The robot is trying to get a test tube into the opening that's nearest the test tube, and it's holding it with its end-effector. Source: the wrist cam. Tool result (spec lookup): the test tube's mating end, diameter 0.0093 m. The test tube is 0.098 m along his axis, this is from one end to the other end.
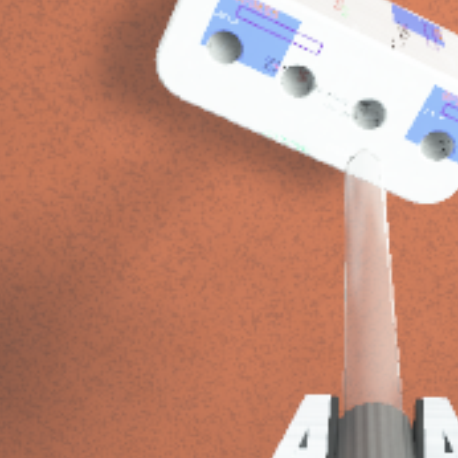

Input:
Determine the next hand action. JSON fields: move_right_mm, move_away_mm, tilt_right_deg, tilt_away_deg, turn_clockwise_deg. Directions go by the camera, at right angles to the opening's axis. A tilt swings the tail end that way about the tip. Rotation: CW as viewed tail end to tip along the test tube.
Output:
{"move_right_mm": 1.0, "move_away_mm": 0.9, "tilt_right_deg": -2, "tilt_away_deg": -2, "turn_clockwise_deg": 0}
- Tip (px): [363, 151]
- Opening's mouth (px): [368, 115]
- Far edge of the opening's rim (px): [367, 131]
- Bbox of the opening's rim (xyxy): [351, 99, 385, 131]
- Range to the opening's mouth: 20.6 cm
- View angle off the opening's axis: 24.6 deg
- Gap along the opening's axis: 25.2 mm
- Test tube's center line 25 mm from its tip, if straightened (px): [361, 202]
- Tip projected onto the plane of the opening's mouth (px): [365, 112]
